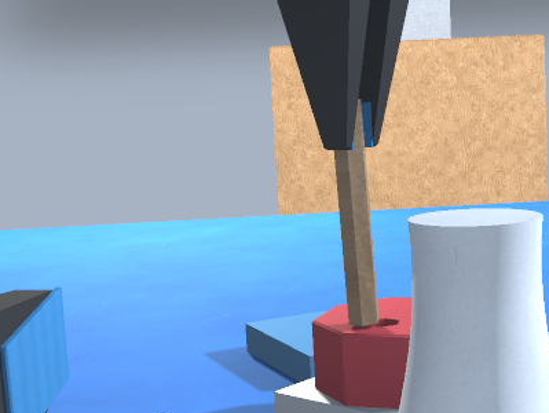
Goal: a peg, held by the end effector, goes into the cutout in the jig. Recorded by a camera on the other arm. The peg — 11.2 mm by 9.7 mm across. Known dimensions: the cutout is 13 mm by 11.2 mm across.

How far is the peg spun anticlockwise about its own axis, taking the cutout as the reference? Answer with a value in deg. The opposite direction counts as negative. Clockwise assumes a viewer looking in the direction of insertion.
4
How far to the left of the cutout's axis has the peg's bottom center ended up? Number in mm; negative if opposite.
6
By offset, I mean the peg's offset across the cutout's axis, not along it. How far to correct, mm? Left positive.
-6 mm
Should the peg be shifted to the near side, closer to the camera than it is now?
No
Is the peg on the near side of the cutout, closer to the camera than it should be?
Yes
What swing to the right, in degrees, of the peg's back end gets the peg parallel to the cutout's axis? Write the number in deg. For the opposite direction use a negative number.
2
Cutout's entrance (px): (382, 322)
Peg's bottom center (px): (364, 322)
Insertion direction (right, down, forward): [0.05, 0.99, 0.13]
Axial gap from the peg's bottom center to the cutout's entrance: 1 mm
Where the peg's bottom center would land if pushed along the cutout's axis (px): (364, 326)
